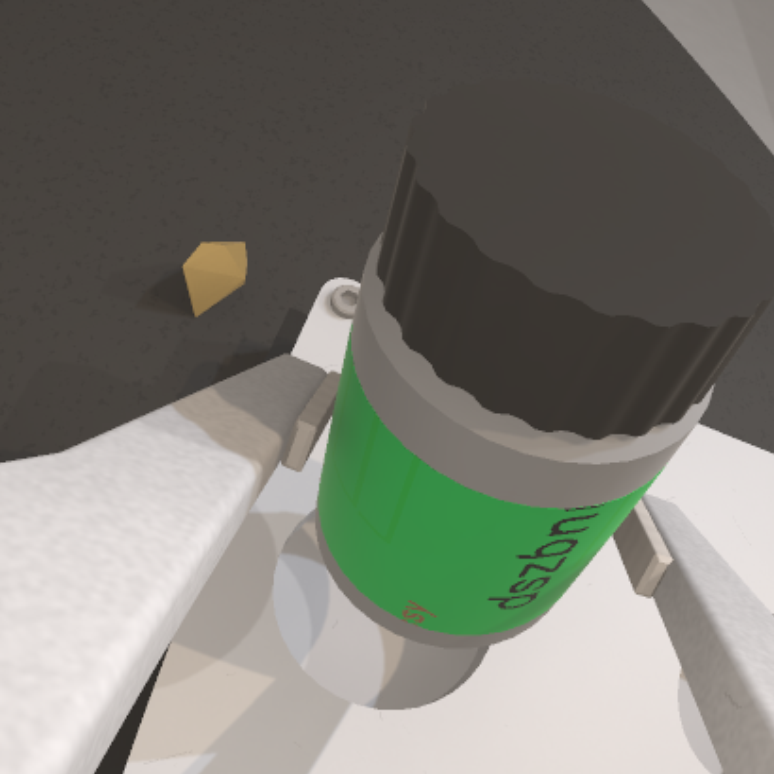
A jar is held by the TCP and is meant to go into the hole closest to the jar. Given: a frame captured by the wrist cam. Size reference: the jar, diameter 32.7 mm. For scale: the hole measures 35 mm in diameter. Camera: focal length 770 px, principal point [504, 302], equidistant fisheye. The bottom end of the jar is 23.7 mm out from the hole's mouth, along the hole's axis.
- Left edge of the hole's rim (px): [273, 579]
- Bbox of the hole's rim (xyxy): [273, 489, 496, 709]
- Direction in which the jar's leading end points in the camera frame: [-0.28, 0.71, 0.65]
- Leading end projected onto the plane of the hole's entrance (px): [396, 578]
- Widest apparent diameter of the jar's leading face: 227 px
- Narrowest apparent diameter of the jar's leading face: 189 px
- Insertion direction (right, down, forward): [-0.37, 0.55, 0.75]
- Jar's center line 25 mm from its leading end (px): [499, 414]
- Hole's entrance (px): [388, 596]
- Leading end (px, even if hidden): [443, 533]
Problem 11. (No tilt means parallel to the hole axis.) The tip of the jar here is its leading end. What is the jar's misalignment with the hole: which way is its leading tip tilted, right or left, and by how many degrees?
Right, 5 degrees
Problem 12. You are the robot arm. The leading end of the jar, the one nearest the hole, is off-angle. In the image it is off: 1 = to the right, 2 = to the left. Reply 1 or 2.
1
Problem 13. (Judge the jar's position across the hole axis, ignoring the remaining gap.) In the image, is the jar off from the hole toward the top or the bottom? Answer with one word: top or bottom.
top
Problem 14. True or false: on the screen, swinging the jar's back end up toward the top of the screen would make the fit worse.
True
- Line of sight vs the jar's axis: 32°
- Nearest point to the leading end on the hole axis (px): [434, 555]
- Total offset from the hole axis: 3 mm
